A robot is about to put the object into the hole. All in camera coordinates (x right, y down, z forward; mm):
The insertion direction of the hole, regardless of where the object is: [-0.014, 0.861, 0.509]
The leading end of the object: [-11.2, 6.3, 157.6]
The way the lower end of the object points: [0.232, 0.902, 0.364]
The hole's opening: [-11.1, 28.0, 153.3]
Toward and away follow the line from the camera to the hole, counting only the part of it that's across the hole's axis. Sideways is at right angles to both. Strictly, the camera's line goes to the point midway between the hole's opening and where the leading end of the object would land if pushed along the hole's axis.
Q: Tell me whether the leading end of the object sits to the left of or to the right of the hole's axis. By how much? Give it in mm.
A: 1 mm right
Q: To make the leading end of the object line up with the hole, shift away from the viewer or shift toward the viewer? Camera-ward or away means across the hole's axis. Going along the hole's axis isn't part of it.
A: Toward
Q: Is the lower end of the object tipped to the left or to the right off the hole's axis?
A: Right
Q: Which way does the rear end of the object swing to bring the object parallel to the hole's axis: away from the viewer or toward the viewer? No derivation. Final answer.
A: Toward
